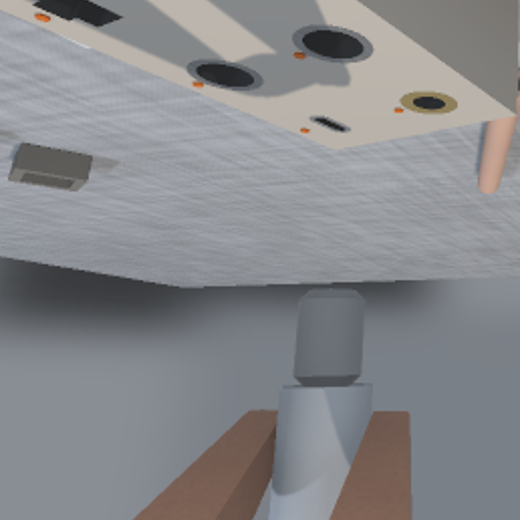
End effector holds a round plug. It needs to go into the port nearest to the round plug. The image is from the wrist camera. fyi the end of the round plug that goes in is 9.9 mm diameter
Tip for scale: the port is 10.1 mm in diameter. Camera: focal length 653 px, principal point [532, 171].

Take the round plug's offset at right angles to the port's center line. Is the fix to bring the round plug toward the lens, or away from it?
Toward the lens, 1 mm.
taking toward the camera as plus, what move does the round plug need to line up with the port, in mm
+1 mm
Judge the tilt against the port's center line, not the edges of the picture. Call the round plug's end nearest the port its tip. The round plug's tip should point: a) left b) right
b
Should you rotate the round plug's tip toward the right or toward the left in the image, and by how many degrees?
Toward the right, 2°
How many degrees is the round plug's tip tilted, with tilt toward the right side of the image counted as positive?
-2°
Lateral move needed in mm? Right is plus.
-4 mm
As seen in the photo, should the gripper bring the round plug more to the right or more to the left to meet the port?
It should bring it more to the left.
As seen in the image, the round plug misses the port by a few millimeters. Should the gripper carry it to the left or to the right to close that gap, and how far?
To the left, 4 mm
